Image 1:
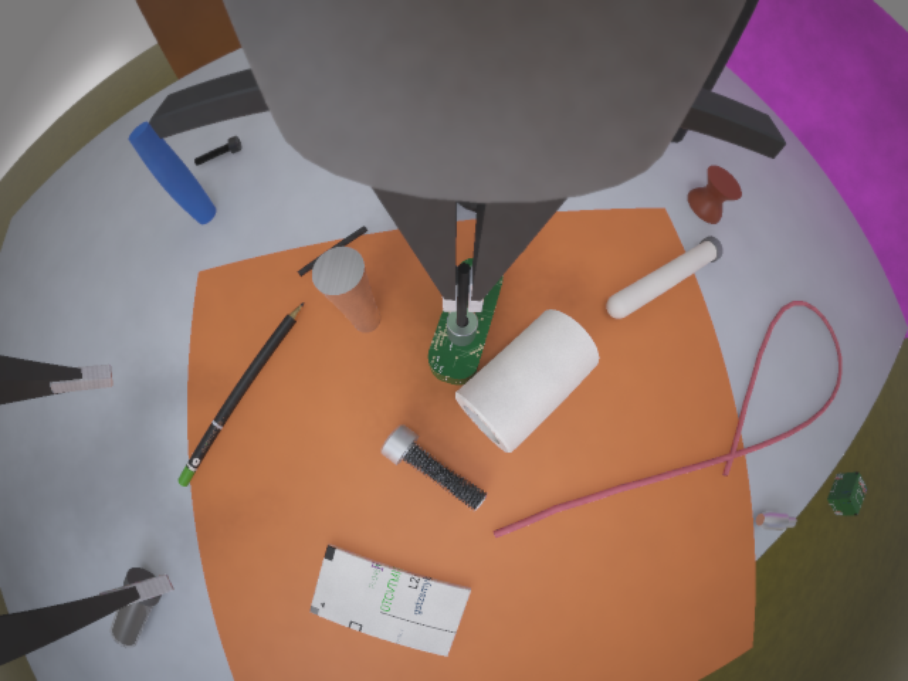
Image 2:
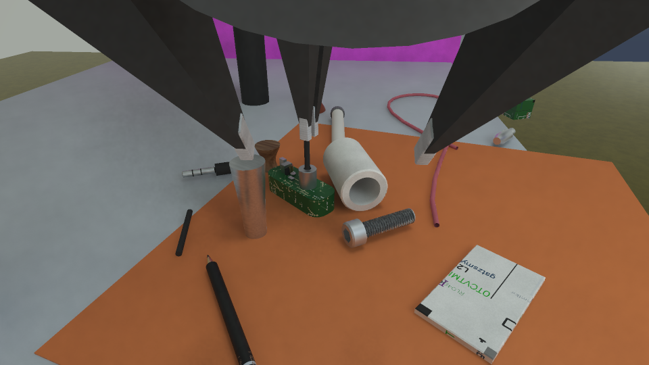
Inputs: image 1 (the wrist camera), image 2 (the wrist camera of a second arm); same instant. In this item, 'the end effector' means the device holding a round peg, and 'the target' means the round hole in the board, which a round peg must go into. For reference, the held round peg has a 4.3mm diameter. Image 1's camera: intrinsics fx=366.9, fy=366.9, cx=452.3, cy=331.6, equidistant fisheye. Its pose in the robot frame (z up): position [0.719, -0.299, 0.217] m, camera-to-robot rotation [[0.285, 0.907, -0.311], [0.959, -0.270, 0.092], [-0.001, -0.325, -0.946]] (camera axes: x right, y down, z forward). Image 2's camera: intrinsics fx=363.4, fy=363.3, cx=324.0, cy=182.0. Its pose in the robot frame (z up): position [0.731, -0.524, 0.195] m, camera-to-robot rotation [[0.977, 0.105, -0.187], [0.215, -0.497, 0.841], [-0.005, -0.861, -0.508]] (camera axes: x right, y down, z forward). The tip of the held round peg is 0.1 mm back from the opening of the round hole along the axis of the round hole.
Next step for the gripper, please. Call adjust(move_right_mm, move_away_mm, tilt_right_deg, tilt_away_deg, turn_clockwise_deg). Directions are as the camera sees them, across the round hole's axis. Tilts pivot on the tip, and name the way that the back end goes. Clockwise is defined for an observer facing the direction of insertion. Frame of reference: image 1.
adjust(0.5, 0.4, 0, 0, 0)
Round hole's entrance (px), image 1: [462, 321]
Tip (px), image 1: [461, 321]
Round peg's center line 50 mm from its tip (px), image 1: [464, 270]
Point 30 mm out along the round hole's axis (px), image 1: [464, 294]
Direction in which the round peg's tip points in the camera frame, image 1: [0.00, 0.32, 0.95]
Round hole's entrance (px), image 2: [307, 168]
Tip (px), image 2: [307, 168]
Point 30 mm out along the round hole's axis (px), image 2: [306, 133]
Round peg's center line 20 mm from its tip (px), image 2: [306, 145]
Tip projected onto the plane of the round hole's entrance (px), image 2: [307, 168]
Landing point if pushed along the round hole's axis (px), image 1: [461, 322]
